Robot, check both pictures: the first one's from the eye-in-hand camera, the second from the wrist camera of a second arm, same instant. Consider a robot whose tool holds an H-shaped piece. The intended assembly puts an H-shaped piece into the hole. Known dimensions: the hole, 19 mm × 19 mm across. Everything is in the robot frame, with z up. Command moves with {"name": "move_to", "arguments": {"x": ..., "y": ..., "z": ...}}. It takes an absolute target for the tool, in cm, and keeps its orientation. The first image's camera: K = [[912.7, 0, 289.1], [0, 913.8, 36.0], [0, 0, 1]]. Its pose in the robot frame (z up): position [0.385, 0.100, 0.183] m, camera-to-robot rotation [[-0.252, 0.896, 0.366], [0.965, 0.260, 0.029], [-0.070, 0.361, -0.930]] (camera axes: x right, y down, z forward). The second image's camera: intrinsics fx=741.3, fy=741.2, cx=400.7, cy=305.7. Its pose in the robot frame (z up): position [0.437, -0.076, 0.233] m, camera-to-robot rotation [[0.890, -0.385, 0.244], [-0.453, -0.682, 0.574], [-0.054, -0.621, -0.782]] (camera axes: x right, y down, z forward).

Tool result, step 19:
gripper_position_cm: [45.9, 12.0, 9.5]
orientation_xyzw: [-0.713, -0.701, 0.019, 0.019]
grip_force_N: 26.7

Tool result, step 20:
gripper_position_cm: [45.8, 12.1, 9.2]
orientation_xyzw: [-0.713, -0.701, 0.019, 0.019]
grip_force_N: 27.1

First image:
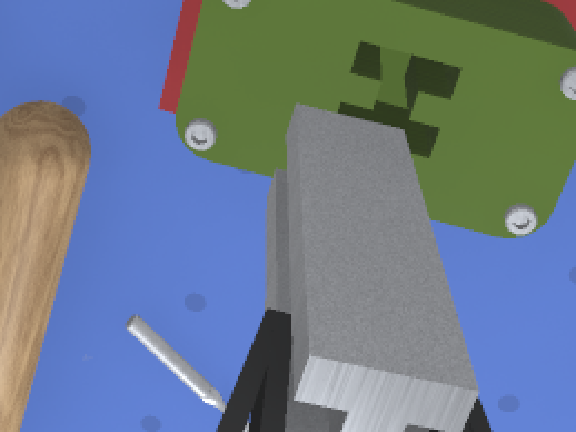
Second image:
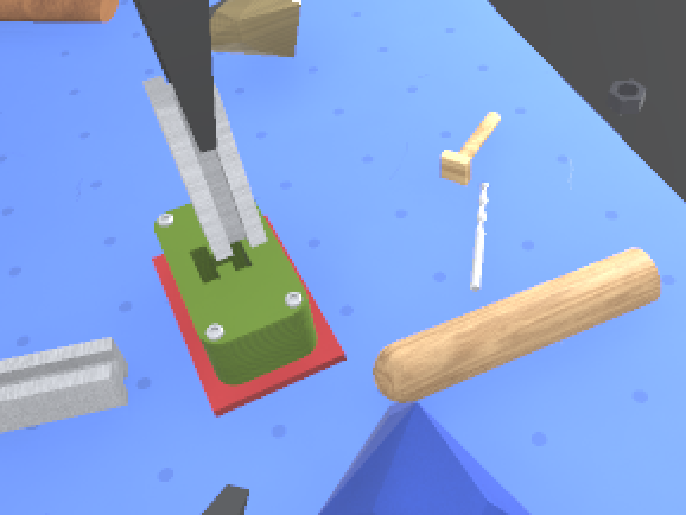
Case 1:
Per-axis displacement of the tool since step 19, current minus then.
[-0.1, 0.1, -0.3]

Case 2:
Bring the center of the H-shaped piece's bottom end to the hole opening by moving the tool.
{"name": "move_to", "arguments": {"x": 45.1, "y": 13.0, "z": 7.5}}

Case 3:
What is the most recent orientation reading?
[-0.713, -0.701, 0.019, 0.019]

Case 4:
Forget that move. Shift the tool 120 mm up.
{"name": "move_to", "arguments": {"x": 45.8, "y": 12.1, "z": 21.2}}
